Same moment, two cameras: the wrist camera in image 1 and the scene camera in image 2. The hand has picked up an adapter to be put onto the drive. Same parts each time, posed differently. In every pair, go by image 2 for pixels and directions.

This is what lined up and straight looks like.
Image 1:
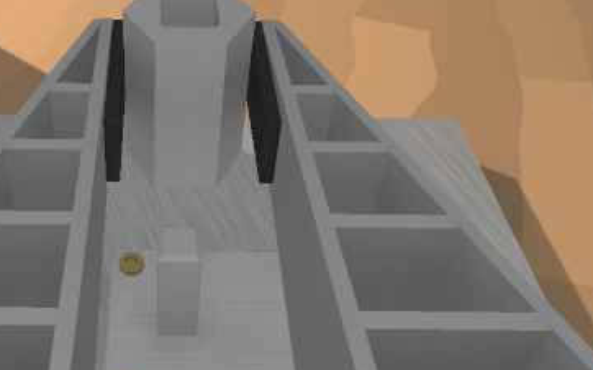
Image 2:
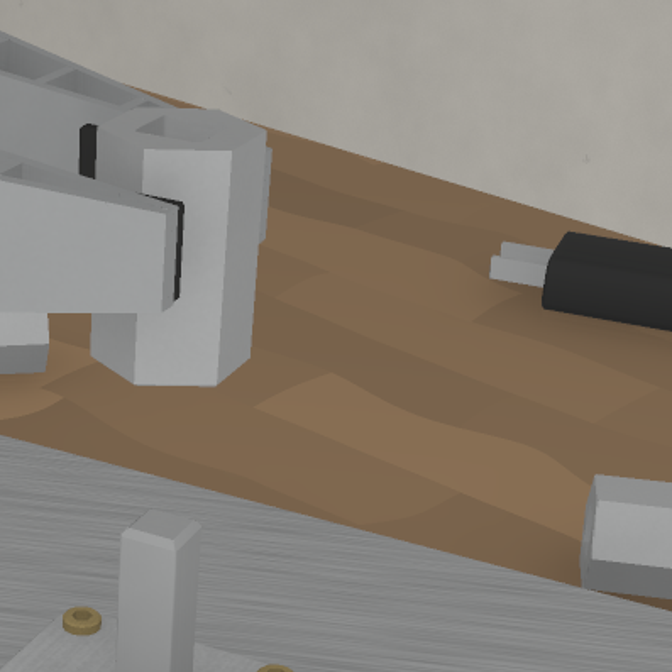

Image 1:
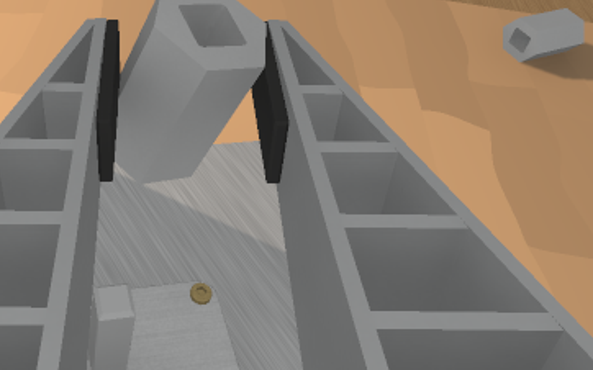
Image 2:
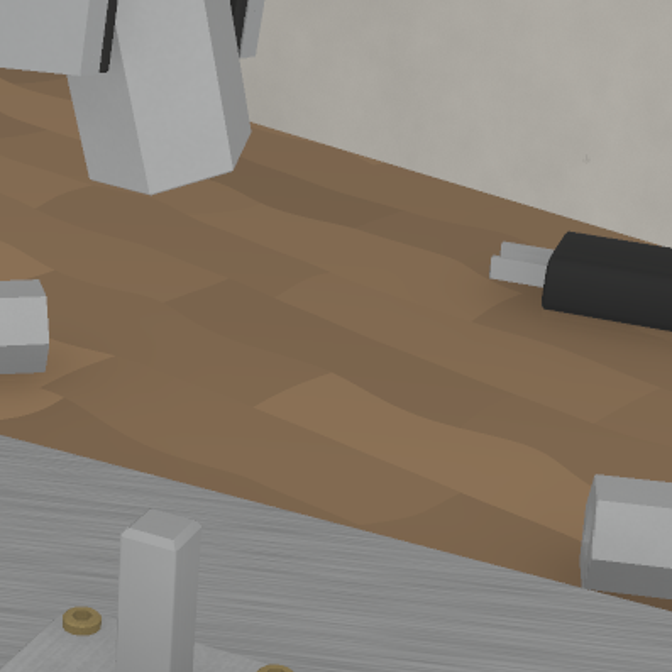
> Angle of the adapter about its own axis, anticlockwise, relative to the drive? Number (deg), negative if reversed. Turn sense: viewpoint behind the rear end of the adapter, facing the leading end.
11
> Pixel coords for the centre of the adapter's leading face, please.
(171, 157)
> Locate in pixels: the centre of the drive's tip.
(161, 523)

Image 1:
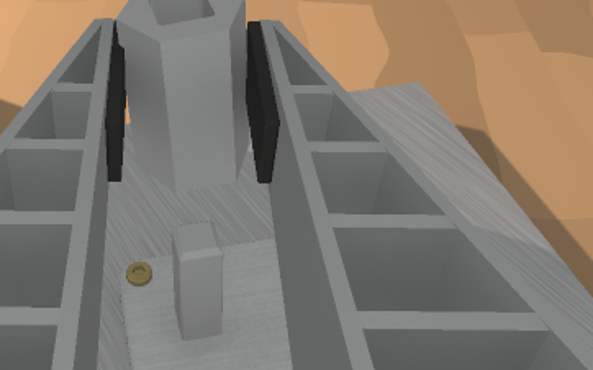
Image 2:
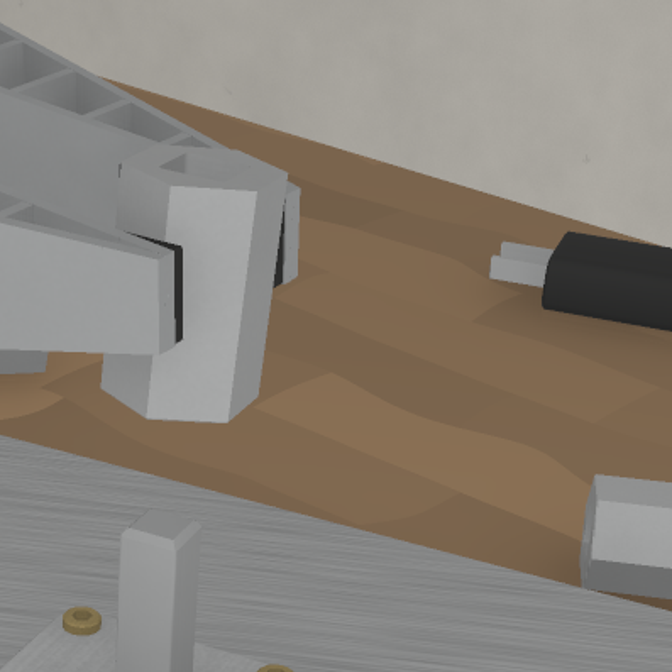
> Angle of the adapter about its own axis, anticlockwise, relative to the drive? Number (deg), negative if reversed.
2
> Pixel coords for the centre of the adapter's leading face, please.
(179, 394)
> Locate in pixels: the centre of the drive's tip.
(161, 523)

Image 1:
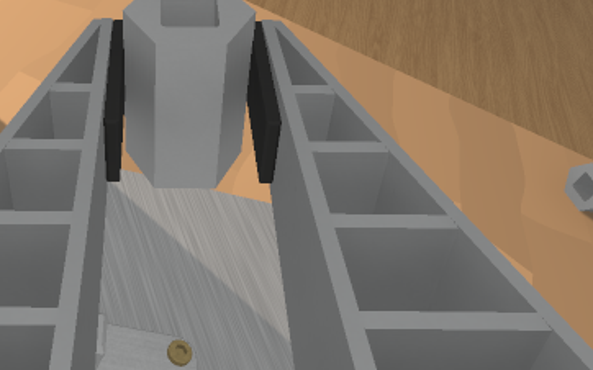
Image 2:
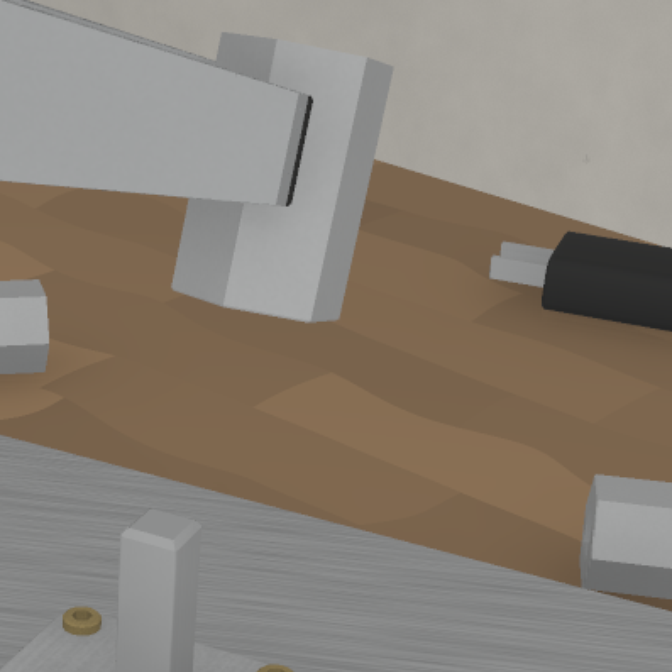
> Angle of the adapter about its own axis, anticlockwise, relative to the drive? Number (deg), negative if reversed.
0
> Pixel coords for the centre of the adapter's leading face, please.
(255, 305)
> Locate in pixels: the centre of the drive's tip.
(161, 523)

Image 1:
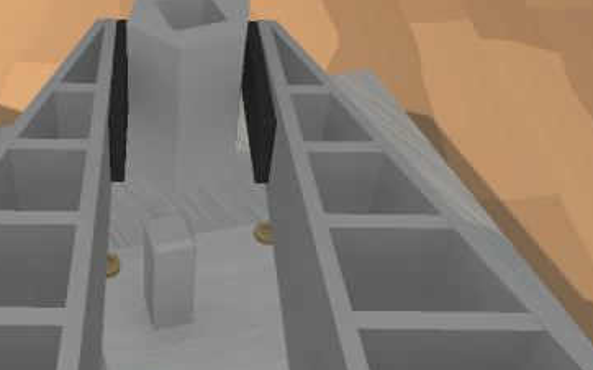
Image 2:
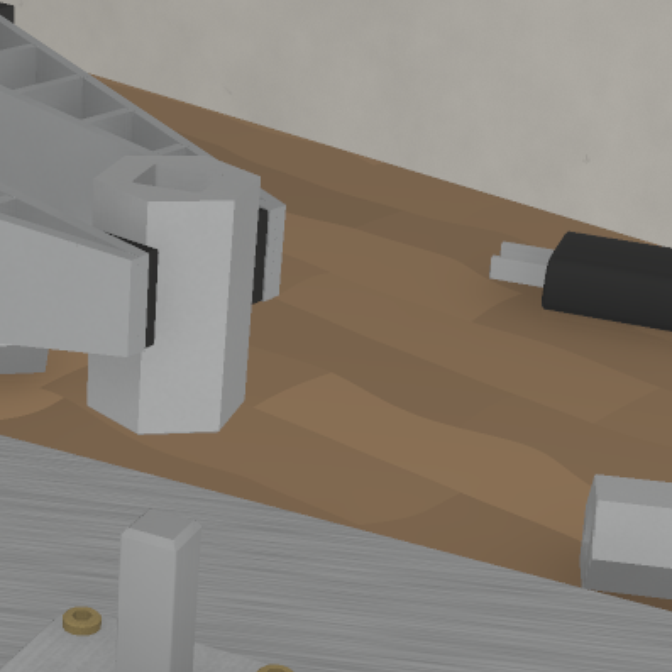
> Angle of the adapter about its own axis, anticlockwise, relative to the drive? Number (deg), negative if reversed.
6
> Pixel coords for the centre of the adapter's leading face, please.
(166, 404)
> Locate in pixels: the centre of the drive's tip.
(161, 523)

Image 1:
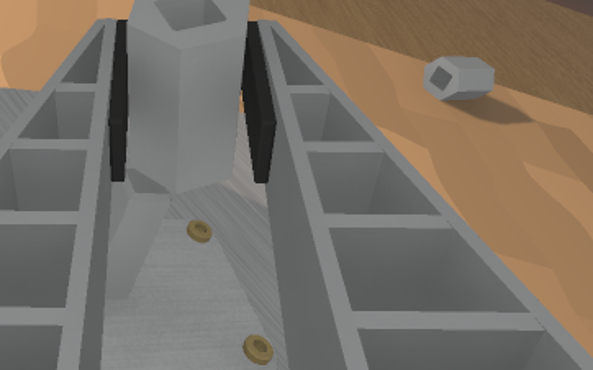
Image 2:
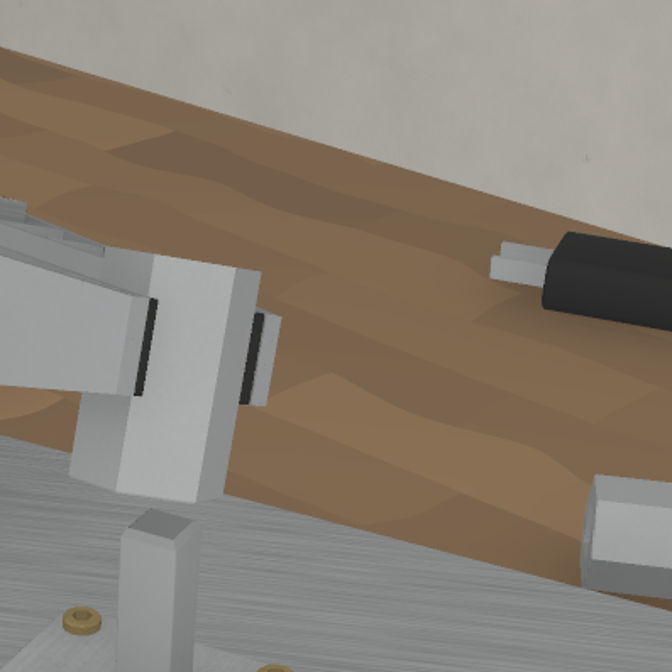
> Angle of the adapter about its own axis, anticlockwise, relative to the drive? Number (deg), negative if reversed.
3
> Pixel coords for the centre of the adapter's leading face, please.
(145, 488)
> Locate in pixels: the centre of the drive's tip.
(161, 523)
